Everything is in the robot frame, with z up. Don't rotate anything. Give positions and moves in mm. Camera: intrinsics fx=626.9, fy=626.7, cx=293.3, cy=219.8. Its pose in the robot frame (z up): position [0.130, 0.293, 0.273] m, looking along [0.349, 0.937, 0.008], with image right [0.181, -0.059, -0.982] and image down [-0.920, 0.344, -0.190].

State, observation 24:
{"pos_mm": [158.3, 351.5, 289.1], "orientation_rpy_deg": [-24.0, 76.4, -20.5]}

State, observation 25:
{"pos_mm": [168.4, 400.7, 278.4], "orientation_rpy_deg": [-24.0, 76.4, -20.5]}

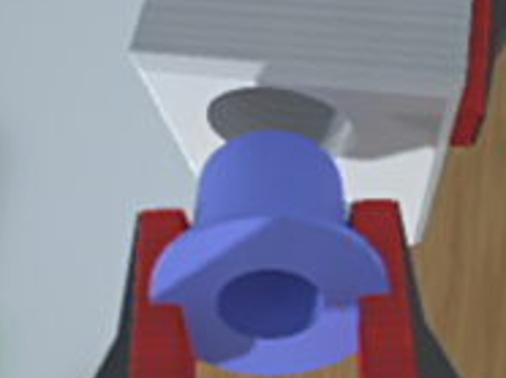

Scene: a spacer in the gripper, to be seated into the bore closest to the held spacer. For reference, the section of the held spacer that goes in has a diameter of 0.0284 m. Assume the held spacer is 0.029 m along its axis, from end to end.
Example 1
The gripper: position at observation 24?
[158.3, 351.5, 289.1]
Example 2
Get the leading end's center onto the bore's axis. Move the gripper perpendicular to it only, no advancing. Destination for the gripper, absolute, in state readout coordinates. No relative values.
[168.4, 398.7, 278.8]
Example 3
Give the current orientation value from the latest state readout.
[-24.0, 76.4, -20.5]
